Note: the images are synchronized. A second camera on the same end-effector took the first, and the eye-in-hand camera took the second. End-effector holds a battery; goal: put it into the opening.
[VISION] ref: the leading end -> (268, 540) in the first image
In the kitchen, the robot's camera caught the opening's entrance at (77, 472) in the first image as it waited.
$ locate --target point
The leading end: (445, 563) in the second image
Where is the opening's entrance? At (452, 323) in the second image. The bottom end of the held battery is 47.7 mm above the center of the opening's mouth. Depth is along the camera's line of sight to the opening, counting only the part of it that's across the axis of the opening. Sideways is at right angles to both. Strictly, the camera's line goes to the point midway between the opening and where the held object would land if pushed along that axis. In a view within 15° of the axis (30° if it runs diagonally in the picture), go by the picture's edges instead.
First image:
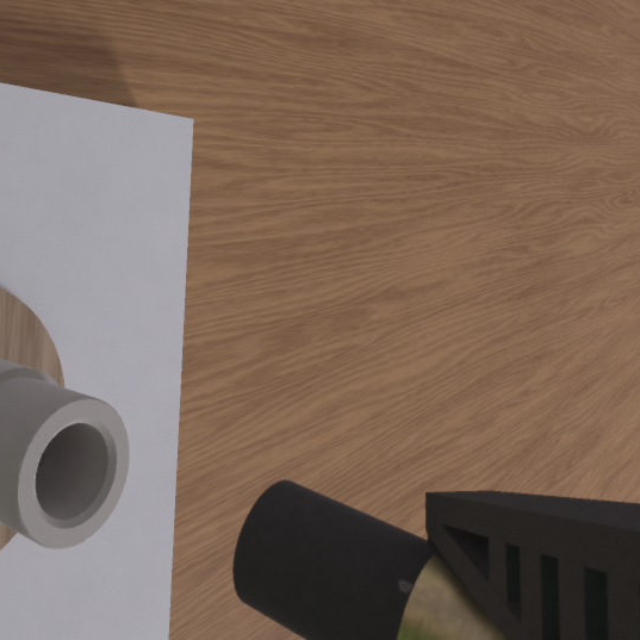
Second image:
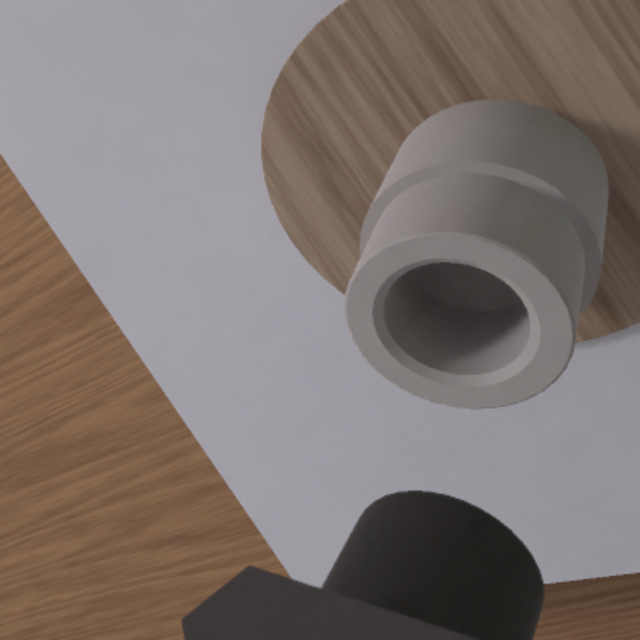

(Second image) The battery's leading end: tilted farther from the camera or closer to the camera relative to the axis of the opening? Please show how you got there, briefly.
If it were straight, the battery would be seen about 42° from end-on
It's seen about 40° from end-on
Its tail end leans 42 - 40 = 2° closer to the camera, so its leading end points farther from the camera
So: Farther

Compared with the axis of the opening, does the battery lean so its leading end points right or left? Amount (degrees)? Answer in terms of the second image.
5° right

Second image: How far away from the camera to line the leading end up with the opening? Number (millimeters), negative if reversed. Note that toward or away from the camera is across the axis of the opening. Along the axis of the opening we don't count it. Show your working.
The second image: leading end at (445, 563), opening at (452, 323)
The first image: leading end at (268, 540), opening at (77, 472)
Let g be the gap along the axis, d the offset away from the second image's camera, and s the offset to the right in the second image
s ≈ 5.8 mm
In the second image it looks 25.3 mm out along the axis: 0.52 g + 0.85 d - 0.03 s = 25.3
In the first image it looks 29.7 mm out along the axis: 0.7 g + 0.15 d - 0.69 s = 29.7
Solving: g = 48.0 mm, d = 0.6 mm
So: -0.6
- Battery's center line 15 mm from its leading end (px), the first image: (363, 589)
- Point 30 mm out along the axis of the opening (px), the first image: (193, 523)
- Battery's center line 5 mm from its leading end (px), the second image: (433, 591)
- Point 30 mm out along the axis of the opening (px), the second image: (416, 444)
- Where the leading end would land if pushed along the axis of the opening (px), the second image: (497, 339)
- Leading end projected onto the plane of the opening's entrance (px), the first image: (62, 455)
